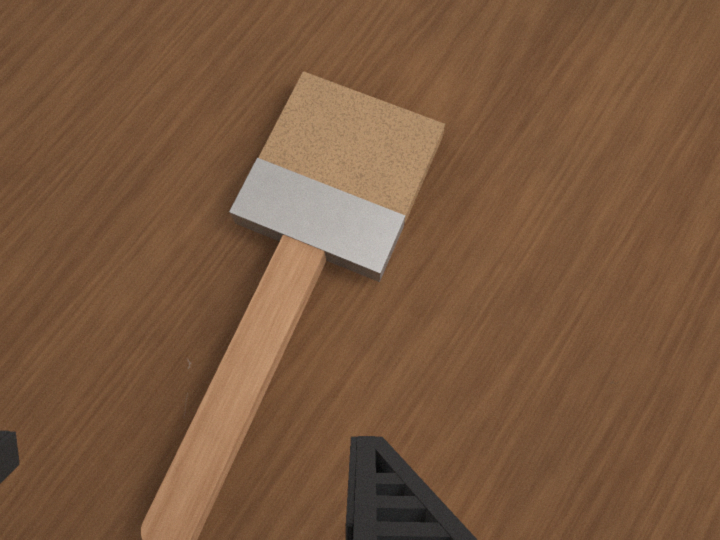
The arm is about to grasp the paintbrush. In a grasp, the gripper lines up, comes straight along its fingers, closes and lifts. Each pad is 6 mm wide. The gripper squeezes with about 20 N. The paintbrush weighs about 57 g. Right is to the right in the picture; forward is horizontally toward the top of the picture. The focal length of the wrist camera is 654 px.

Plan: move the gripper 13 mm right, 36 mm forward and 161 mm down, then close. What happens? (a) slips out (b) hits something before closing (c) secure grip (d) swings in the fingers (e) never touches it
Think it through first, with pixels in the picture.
Open fingertips: (254, 369) and (389, 371)
Their height above the table: -21 mm
Way in: a finger hits the paintbrush at (225, 417).
Answer: b
